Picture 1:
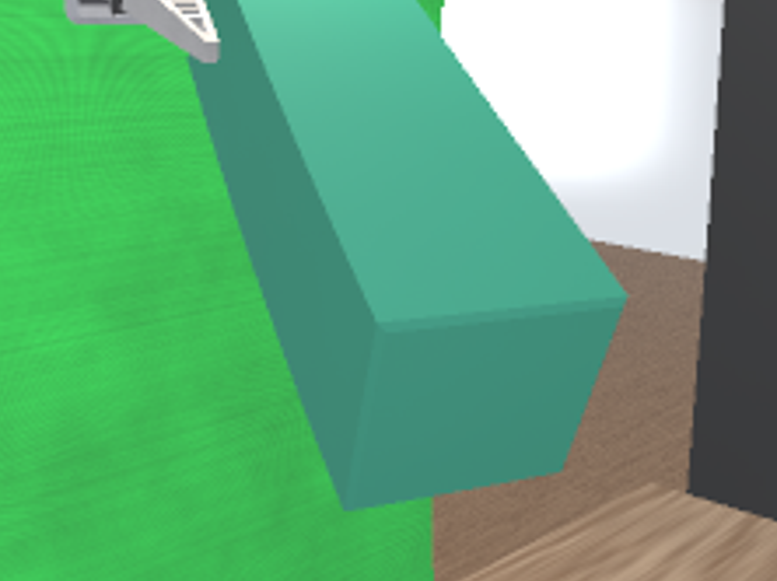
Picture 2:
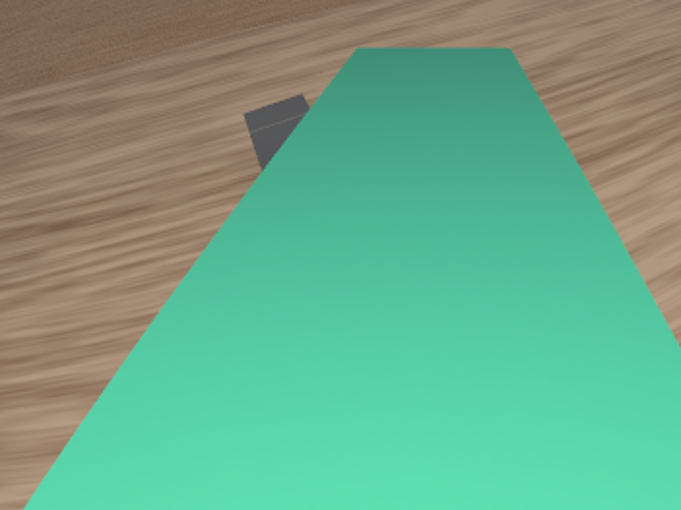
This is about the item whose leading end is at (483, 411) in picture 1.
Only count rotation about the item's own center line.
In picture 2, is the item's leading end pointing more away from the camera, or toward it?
away
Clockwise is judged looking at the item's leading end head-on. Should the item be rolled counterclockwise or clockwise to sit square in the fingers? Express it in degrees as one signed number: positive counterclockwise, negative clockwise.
0
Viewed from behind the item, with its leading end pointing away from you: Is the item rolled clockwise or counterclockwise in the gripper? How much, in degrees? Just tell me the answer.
0 deg
